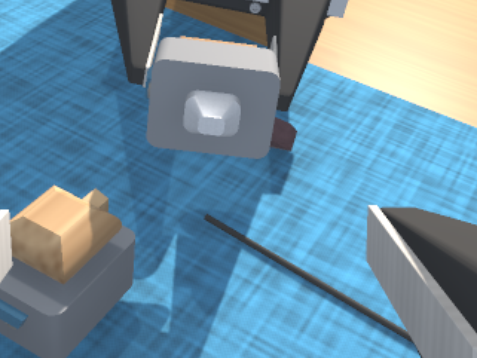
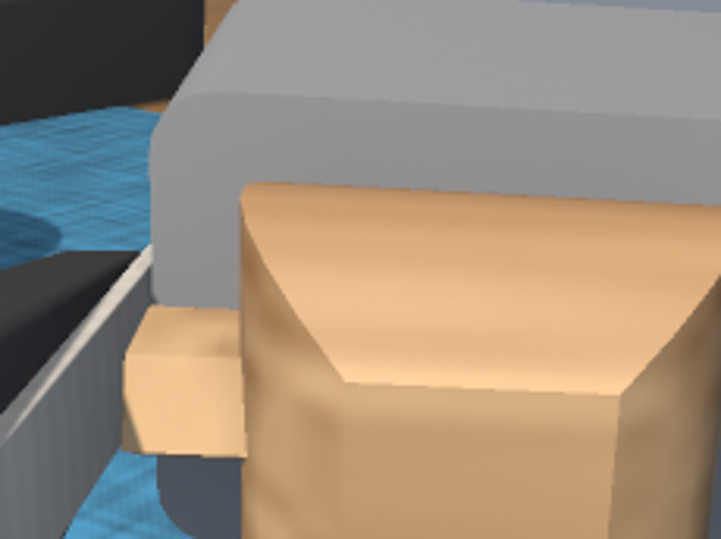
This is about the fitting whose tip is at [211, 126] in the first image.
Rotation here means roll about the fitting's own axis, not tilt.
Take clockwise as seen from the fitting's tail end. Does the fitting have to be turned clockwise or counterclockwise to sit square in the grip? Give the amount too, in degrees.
4 deg counterclockwise
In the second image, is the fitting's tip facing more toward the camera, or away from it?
away
